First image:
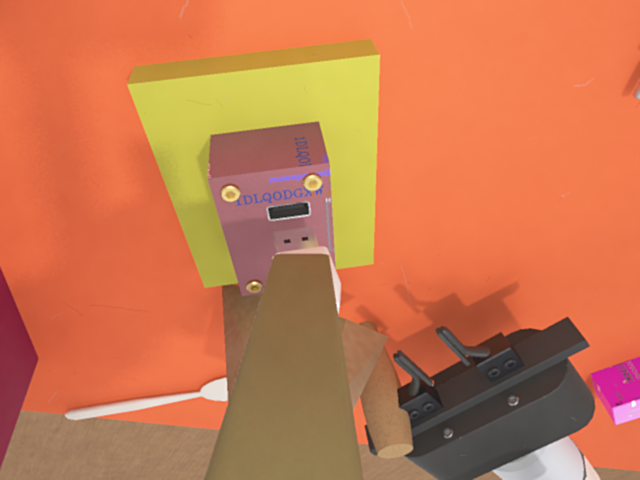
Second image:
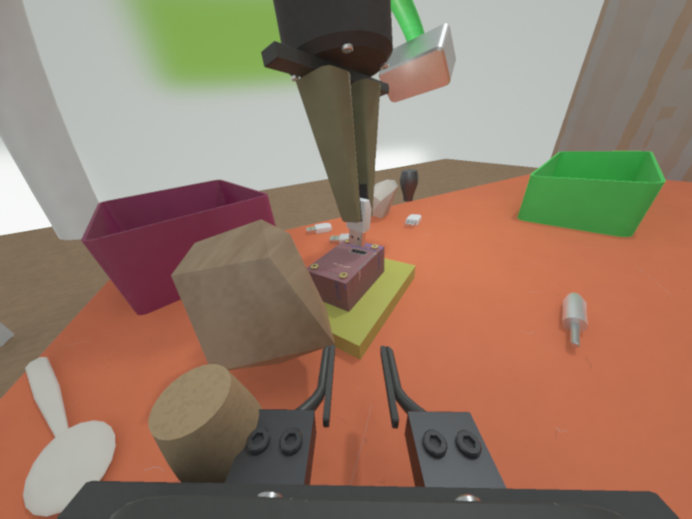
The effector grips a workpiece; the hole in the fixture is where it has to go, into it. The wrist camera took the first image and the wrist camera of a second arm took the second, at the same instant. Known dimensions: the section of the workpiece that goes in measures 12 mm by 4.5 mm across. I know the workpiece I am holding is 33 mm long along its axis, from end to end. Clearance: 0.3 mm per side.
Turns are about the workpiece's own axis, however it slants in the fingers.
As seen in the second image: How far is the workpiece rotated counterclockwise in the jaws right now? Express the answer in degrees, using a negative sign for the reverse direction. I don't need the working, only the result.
0
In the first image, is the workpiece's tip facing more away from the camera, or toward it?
Away
